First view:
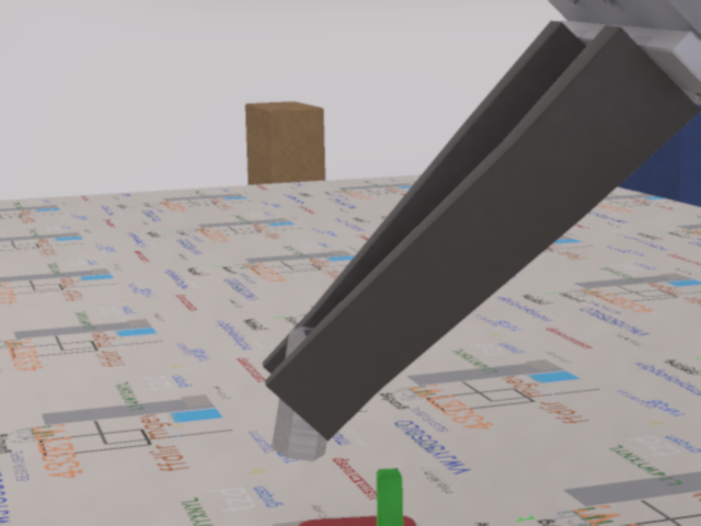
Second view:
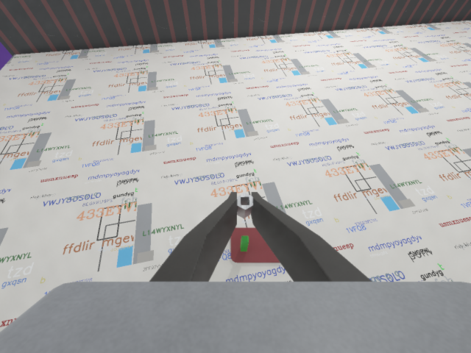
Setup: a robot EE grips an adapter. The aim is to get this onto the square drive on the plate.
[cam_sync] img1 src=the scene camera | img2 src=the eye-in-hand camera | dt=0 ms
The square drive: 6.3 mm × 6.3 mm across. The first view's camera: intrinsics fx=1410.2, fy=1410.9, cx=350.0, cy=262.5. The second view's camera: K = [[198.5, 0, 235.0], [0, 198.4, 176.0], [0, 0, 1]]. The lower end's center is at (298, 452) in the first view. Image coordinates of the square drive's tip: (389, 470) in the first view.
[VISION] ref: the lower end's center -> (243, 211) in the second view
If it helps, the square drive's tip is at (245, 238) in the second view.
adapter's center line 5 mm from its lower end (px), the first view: (301, 433)
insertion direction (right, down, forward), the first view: [0.02, 0.98, 0.18]
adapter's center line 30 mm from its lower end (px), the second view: (244, 201)
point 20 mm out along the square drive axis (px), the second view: (246, 231)
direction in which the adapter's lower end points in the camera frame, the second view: [0.00, 0.41, 0.91]
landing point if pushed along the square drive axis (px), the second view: (243, 214)
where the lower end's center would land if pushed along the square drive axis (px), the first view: (298, 477)
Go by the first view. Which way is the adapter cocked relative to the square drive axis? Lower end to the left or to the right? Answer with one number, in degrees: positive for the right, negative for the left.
-10.4
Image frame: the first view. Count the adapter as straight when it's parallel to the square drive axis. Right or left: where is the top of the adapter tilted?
right
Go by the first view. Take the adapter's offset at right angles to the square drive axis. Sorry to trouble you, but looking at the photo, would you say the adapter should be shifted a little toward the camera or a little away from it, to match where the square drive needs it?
away
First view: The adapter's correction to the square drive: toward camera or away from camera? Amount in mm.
Away from camera, 3 mm.
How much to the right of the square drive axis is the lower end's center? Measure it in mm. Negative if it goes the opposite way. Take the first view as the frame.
-23
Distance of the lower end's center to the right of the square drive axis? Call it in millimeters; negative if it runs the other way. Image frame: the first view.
-23
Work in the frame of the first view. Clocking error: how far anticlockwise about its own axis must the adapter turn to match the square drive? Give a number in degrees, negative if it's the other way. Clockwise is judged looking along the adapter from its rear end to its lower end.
-1.5
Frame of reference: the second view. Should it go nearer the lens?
Yes
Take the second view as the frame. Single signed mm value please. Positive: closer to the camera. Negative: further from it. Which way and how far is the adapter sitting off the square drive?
-23
